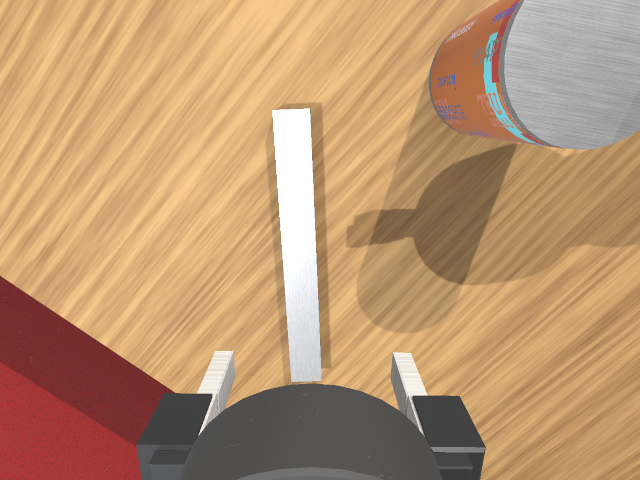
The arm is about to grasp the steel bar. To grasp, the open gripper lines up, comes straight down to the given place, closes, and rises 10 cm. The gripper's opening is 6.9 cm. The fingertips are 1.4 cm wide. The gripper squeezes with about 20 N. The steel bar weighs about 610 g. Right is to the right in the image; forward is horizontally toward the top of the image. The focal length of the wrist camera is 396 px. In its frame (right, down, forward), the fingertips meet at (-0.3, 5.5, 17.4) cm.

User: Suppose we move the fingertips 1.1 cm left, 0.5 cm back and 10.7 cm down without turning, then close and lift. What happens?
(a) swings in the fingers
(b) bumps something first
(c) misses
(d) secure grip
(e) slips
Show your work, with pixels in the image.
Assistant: Open fingertips: (250, 278) and (348, 279)
Their height above the table: 2.2 cm
Way in: clear.
Between the pads: nothing. They close 0.6 cm short of it.
Answer: c
